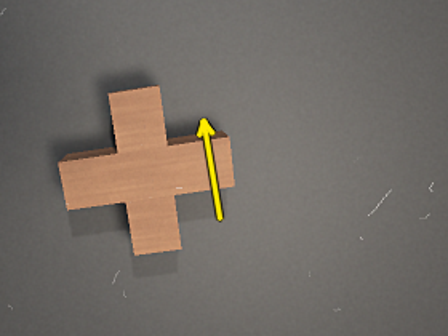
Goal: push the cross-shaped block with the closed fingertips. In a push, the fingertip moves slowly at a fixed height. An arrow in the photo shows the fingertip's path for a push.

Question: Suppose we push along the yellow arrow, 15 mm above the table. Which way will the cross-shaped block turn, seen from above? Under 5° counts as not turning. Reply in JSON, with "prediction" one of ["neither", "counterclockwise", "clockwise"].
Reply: {"prediction": "counterclockwise"}
